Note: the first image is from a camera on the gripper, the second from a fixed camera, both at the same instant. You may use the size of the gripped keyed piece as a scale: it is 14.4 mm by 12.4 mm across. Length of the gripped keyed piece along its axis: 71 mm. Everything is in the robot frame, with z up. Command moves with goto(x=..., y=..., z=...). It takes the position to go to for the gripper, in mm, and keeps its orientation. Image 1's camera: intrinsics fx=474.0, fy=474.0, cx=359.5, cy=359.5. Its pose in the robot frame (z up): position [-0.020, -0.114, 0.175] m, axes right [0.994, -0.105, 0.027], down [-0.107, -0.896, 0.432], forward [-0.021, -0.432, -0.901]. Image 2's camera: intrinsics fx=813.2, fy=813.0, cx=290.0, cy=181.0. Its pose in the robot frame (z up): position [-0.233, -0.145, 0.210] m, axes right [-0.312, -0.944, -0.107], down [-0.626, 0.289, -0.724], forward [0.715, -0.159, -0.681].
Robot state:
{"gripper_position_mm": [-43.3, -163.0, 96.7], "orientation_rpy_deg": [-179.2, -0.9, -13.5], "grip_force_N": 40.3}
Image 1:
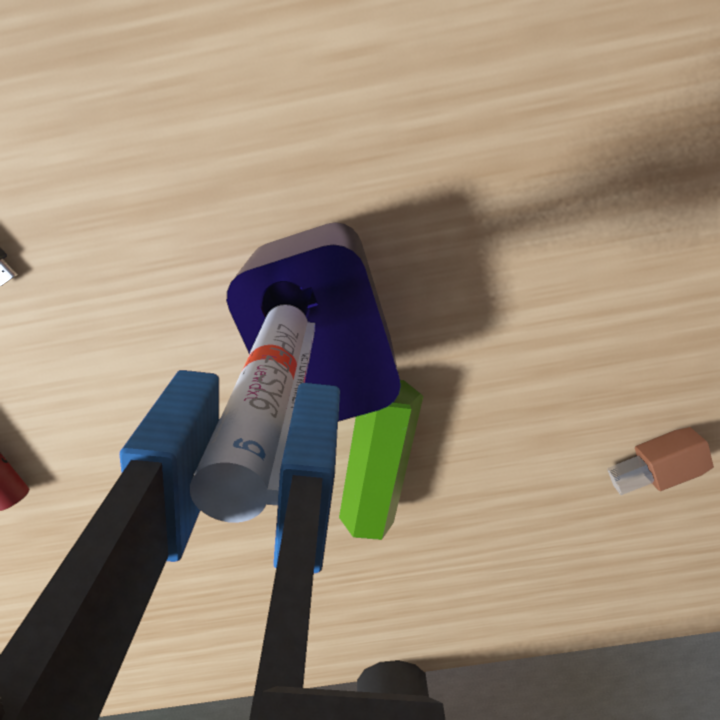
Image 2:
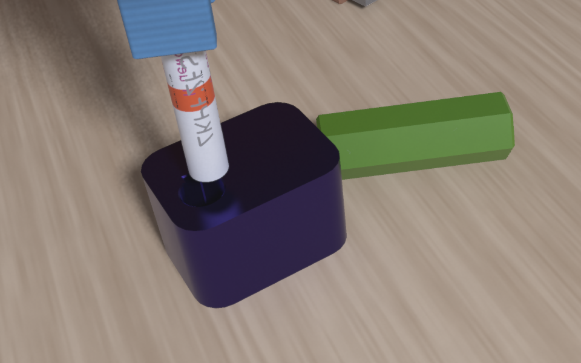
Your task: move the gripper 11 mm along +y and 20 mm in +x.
goto(x=-23.3, y=-152.0, z=96.7)
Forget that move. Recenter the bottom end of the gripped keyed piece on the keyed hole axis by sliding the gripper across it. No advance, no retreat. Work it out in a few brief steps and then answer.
Now at [-43.3, -163.0, 96.7]
Move by [-0.6, 3.7, 0.0]
x: -43.3 - 0.6 = -43.9
y: -163.0 + 3.7 = -159.3
z: 96.7 + 0.0 = 96.7
Final answer: goto(x=-43.9, y=-159.3, z=96.7)
